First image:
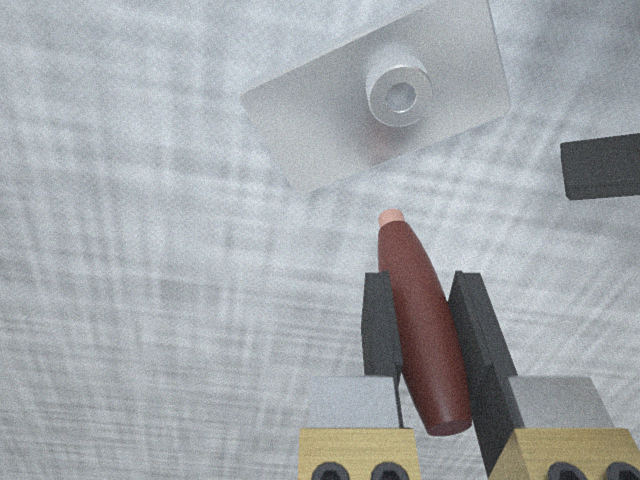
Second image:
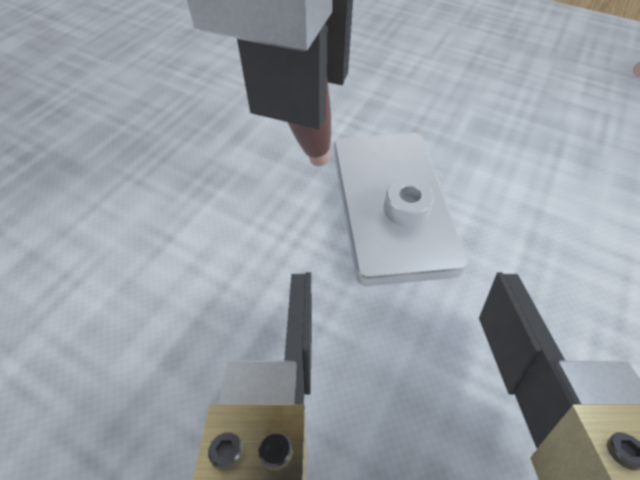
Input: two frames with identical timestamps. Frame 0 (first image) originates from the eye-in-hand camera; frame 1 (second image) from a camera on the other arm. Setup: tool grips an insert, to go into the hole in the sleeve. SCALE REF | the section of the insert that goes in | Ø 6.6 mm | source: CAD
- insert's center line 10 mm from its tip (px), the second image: x=313, y=135
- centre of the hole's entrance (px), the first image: x=400, y=97
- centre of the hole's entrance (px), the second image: x=410, y=194
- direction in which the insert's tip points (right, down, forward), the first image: [-0.10, -0.74, 0.66]
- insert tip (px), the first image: x=390, y=217
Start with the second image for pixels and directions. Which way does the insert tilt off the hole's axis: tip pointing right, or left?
right
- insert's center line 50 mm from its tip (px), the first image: x=443, y=407
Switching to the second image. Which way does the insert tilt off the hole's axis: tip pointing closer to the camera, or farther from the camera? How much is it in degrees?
farther, 5°
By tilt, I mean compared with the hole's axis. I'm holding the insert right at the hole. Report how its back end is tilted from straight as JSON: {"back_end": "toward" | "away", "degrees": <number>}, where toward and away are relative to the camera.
{"back_end": "toward", "degrees": 5}
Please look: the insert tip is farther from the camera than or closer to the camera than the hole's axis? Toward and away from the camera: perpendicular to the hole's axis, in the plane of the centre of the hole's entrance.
farther
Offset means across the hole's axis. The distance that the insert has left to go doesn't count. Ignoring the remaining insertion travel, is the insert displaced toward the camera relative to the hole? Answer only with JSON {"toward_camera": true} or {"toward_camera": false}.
{"toward_camera": false}
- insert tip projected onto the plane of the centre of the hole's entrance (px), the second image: x=319, y=170
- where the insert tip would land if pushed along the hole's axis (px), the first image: x=388, y=204
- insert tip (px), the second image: x=319, y=158
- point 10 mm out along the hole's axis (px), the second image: x=416, y=171
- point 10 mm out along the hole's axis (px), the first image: x=406, y=117
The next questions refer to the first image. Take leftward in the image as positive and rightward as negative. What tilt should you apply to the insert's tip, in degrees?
-3°
